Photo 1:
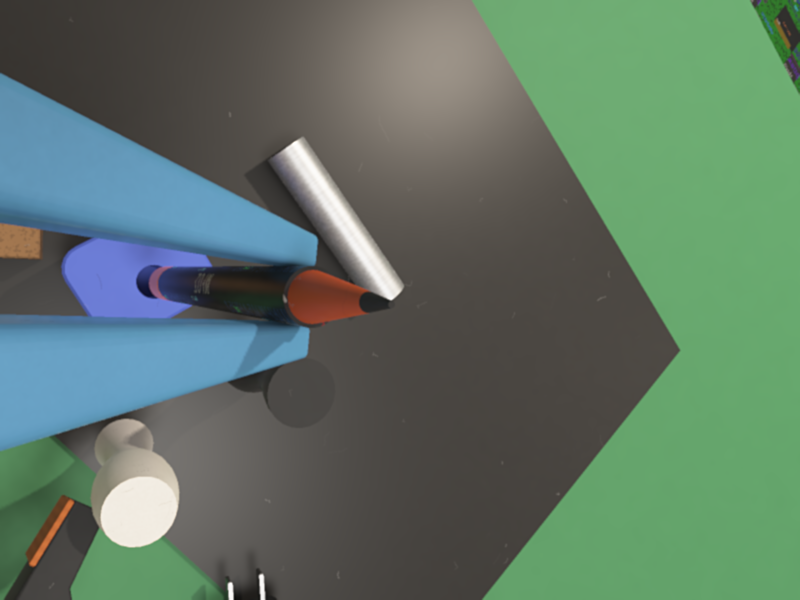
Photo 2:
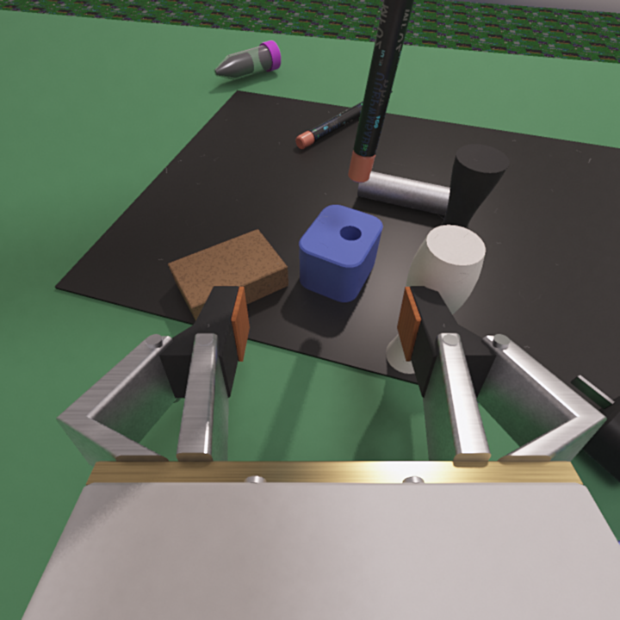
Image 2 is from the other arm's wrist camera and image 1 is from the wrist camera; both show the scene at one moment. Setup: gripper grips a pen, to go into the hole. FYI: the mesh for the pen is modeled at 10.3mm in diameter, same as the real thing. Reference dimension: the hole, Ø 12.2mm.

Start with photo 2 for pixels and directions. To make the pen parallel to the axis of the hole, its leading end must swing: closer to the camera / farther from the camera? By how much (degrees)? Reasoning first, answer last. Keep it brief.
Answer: If it were straight, the pen would be seen about 57° from end-on
It's seen about 60° from end-on
Its back end leans 60 - 57 = 3° farther from the camera, so its leading end points closer to the camera
Answer: Farther, 3 degrees
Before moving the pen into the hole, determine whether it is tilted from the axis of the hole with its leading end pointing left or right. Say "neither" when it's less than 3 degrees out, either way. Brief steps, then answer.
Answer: Leading end at (358, 178)
50 mm back along its center line: (386, 55)
If it were straight, that would be at (374, 57)
The difference has a component of 11.6 px right
At about 2.73 px/mm, that's 11.6 / 2.73 = 4.2 mm
Its back end leans asin(4.2 / 50) = 5° that way, so its leading end points left
Answer: Left
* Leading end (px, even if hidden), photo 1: (166, 283)
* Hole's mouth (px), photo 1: (154, 281)
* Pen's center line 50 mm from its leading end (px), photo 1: (212, 287)
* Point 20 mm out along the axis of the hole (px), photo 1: (160, 282)
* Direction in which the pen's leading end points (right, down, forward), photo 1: [-0.54, -0.04, 0.84]
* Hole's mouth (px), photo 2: (350, 233)
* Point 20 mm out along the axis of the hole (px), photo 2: (354, 202)
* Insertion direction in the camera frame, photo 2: [-0.01, 0.59, 0.80]
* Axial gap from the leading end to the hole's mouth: 34.3 mm
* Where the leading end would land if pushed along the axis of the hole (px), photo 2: (351, 233)
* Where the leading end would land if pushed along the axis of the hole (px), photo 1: (155, 282)
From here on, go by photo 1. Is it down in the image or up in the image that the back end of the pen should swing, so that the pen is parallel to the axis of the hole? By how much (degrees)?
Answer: Up, 1 degree
